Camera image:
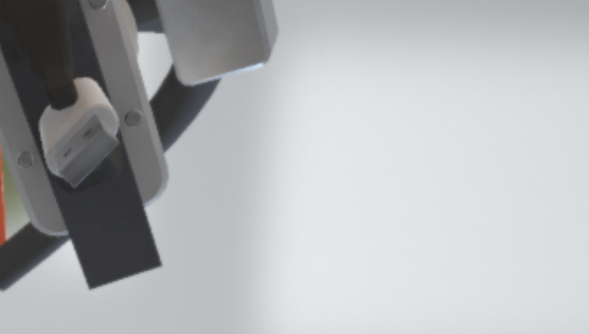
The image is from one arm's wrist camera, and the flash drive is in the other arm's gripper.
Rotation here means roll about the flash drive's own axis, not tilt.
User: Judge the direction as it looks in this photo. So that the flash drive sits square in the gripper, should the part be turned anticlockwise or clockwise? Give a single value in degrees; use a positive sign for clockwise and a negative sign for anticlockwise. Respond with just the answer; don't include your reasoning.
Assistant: 26.7
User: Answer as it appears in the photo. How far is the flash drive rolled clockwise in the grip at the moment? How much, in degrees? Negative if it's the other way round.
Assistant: -26.7
